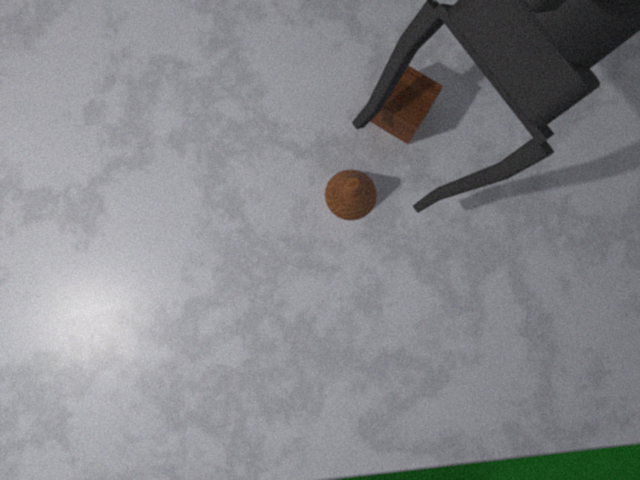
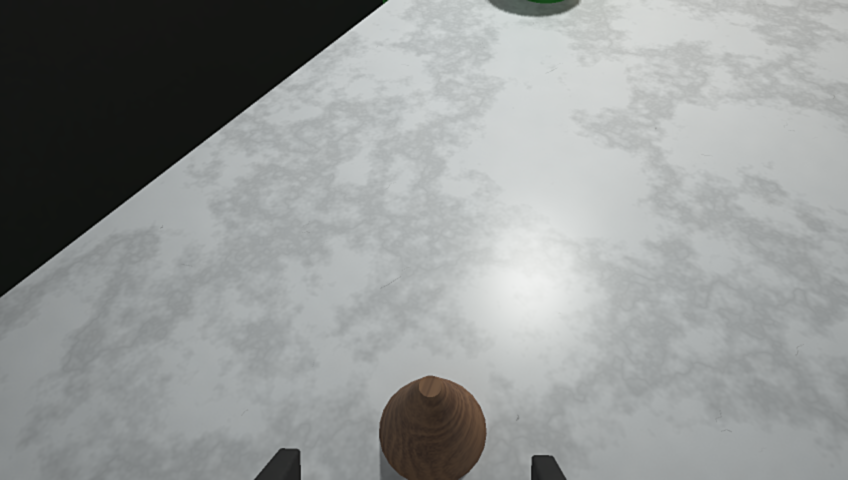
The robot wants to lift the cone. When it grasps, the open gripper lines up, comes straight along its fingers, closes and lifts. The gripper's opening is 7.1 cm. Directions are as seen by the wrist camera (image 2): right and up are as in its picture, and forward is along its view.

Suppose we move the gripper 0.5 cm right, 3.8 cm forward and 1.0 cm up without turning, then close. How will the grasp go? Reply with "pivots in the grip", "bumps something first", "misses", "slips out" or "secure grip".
secure grip

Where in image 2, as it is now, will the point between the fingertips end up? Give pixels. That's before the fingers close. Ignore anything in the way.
(430, 399)

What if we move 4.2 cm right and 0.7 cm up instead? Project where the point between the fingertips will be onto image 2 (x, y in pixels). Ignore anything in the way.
(552, 448)

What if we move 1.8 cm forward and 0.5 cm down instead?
(415, 460)
